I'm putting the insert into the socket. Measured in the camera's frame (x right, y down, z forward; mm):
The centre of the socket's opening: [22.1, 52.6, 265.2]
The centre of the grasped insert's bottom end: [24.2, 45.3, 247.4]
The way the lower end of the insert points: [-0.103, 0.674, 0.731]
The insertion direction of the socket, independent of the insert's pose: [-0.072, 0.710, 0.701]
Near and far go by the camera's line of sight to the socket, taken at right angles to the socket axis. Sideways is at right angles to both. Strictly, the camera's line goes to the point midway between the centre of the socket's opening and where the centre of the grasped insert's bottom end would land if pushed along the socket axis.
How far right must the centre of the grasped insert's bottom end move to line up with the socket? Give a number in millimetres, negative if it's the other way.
-3

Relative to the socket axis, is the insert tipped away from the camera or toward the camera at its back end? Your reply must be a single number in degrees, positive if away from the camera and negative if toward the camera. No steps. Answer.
-2

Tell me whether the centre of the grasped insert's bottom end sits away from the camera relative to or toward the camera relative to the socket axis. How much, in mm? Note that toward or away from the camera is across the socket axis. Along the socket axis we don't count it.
toward, 7 mm

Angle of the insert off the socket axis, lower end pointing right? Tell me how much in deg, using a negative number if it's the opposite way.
-2
